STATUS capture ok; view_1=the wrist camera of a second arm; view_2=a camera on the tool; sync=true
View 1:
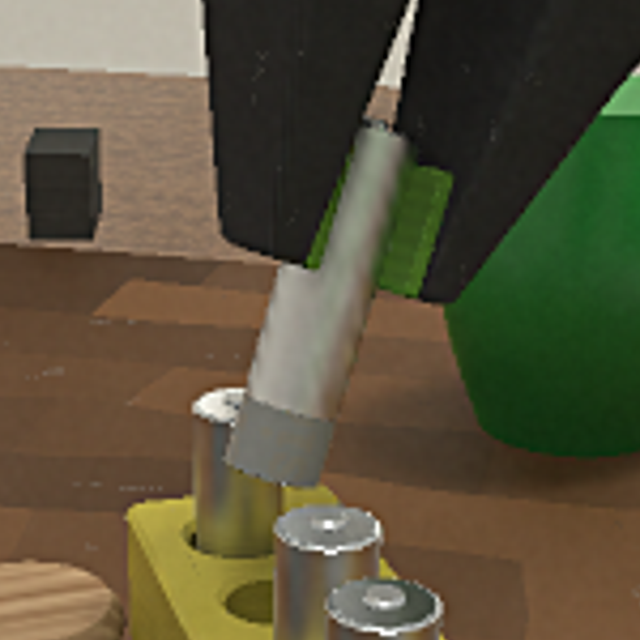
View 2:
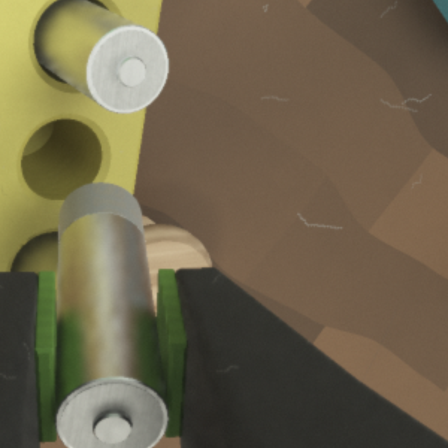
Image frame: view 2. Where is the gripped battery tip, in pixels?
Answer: (100, 217)

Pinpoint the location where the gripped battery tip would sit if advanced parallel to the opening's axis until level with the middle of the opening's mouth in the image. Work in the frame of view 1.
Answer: (269, 584)

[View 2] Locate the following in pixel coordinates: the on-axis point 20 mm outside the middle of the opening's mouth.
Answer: (106, 200)

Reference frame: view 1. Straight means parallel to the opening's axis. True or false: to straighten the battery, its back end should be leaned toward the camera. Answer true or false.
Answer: true

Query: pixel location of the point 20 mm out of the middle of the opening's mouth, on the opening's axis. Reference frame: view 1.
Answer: (280, 473)

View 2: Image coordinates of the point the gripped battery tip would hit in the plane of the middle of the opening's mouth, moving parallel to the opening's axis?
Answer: (64, 182)

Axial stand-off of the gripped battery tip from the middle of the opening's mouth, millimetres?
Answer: 18 mm

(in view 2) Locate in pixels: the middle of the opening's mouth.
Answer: (64, 162)

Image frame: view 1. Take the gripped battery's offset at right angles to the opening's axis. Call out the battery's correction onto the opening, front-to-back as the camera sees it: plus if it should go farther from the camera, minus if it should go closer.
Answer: -4 mm

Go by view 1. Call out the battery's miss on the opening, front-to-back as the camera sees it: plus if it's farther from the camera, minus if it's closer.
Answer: +4 mm

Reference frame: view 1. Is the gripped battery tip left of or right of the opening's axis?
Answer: Left

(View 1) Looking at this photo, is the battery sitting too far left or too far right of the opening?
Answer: It's sitting too far left.

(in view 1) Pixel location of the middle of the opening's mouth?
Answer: (278, 596)

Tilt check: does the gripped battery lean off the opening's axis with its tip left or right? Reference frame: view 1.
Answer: Left

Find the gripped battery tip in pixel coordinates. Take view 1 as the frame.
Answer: (270, 475)

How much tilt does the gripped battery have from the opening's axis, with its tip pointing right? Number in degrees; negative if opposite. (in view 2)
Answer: 20.7
